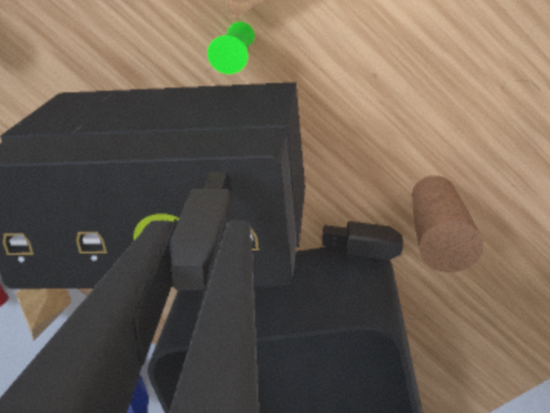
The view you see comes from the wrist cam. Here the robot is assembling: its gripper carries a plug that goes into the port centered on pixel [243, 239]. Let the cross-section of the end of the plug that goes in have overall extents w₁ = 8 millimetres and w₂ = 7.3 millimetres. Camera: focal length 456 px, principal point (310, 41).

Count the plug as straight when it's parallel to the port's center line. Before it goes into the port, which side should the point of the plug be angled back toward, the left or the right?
It should be angled back toward the right.

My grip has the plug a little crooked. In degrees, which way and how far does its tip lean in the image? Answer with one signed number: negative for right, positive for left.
2.6°

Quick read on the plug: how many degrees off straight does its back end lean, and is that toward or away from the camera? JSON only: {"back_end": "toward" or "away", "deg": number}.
{"back_end": "toward", "deg": 1.5}

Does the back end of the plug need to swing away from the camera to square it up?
Yes

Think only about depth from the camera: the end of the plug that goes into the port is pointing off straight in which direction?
Away from the camera

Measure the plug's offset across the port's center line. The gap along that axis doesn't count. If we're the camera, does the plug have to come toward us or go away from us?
away from us

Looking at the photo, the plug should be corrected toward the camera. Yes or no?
No

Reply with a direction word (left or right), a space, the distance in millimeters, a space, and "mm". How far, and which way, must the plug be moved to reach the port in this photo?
right 14 mm

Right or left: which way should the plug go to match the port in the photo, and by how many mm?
Right, 14 mm

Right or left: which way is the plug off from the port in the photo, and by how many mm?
Left, 14 mm
